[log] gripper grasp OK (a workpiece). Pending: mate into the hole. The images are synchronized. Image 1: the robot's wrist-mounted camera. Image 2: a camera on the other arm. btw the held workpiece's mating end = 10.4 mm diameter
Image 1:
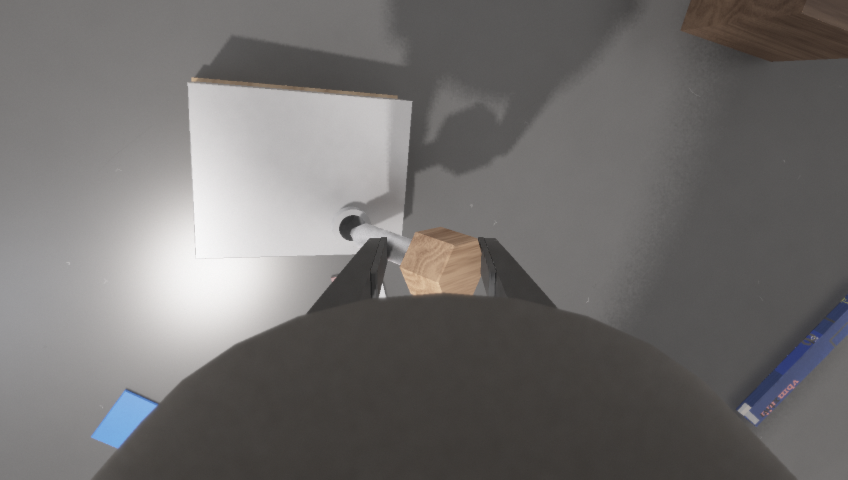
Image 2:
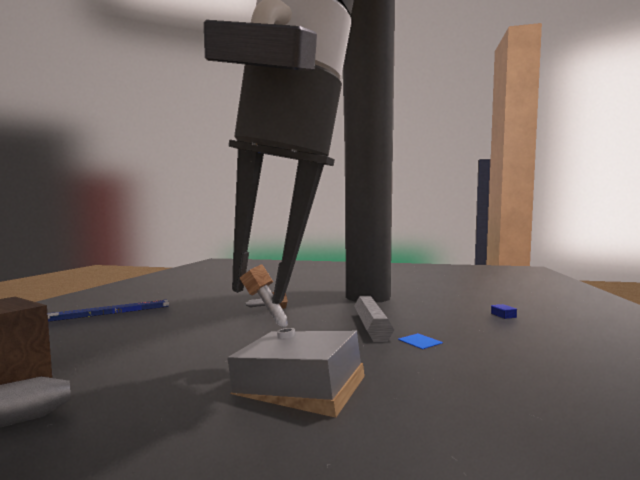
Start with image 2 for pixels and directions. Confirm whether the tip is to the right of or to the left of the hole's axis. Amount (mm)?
right, 0.4 mm

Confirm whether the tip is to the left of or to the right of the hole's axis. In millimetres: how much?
right, 0.4 mm

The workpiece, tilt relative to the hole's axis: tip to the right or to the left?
right

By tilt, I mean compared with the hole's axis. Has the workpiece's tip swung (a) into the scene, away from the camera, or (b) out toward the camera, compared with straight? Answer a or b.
b

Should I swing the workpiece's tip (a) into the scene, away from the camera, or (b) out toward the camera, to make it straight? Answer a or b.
a

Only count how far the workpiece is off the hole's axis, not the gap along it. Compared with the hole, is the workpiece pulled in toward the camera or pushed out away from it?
Pushed out

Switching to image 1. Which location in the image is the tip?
[354, 232]

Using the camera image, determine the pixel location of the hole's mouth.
[352, 228]

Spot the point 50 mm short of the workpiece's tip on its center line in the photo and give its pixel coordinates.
[447, 268]

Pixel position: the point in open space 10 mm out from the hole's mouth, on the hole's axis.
[357, 235]

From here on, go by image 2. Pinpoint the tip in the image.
[285, 326]

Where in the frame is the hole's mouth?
[285, 330]

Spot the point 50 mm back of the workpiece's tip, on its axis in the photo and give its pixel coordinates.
[255, 278]

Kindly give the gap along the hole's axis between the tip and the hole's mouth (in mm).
3.0 mm

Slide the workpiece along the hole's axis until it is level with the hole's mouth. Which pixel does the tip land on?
[286, 330]

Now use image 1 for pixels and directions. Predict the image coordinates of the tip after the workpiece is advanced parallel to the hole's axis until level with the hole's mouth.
[352, 230]

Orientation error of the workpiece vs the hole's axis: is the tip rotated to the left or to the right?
left

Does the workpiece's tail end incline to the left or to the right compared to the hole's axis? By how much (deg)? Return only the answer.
right, 28 degrees

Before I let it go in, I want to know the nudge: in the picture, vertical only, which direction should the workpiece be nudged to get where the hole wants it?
Up

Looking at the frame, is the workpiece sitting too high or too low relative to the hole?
Too low
